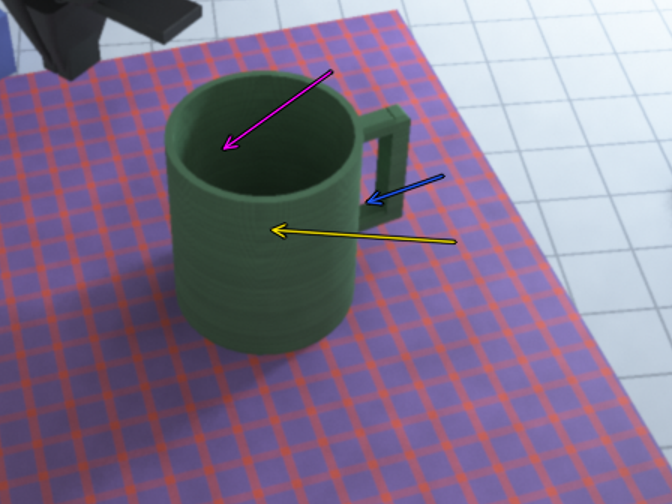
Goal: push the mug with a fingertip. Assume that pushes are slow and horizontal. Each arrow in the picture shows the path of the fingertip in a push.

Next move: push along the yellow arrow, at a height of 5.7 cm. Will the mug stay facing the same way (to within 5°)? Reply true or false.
false

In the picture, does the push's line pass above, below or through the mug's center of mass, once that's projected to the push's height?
Below it

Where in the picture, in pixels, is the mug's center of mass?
(276, 220)

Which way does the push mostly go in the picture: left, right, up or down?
left

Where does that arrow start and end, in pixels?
From (454, 242) to (272, 230)
